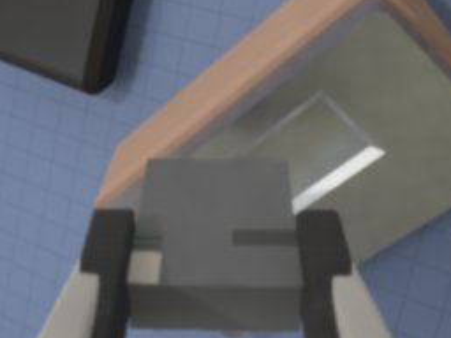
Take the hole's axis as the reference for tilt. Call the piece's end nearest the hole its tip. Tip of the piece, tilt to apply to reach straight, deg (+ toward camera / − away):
2°

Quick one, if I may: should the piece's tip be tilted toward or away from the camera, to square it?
Toward

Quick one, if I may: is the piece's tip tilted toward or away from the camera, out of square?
Away

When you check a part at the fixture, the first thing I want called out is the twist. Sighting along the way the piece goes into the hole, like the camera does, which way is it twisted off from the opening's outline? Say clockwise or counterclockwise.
clockwise

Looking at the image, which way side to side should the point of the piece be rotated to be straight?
Right

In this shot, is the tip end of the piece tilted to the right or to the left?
It's tilted to the left.

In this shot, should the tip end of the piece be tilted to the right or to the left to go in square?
It should be tilted to the right.

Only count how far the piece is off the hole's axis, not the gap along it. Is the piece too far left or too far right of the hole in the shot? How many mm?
Left, 13.1 mm

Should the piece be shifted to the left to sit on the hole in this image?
No

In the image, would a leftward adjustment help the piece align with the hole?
No

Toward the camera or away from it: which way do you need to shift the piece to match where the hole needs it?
Away

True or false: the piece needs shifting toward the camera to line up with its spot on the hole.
False
